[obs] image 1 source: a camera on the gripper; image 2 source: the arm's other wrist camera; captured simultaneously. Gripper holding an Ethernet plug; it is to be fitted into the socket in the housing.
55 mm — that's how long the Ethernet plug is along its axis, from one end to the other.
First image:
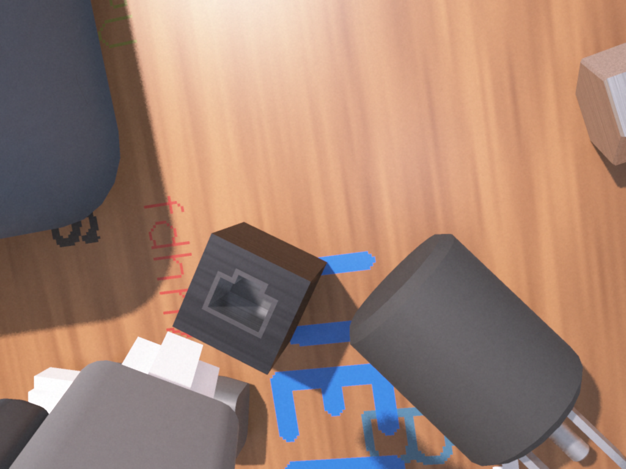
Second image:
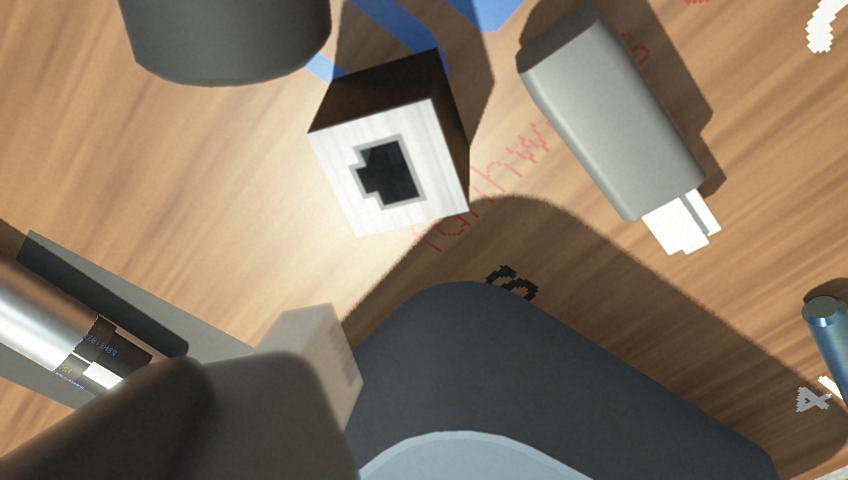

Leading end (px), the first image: (170, 372)
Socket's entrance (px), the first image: (239, 304)
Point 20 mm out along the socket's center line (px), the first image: (206, 332)
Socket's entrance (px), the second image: (390, 173)
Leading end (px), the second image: (323, 346)
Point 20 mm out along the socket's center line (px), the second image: (376, 242)
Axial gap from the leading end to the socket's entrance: 43.2 mm
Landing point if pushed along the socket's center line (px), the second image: (371, 165)
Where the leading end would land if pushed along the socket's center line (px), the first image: (255, 298)
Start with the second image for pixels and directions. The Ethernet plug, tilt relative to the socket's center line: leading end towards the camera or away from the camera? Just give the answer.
Away
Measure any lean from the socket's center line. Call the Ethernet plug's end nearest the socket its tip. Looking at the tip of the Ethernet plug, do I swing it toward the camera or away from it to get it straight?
Toward
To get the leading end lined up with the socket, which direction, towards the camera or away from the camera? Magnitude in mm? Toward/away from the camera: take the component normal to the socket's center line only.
Away, 0.7 mm
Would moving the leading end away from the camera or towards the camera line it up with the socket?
Away
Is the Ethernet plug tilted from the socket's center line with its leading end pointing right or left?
Right
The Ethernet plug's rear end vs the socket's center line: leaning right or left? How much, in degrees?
Left, 9°
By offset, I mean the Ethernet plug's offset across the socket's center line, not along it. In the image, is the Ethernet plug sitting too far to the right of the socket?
No
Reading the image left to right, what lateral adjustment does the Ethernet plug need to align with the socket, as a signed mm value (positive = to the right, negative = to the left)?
+3.7 mm
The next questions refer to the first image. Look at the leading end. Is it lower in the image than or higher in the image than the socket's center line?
Higher
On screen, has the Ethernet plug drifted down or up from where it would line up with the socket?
Up
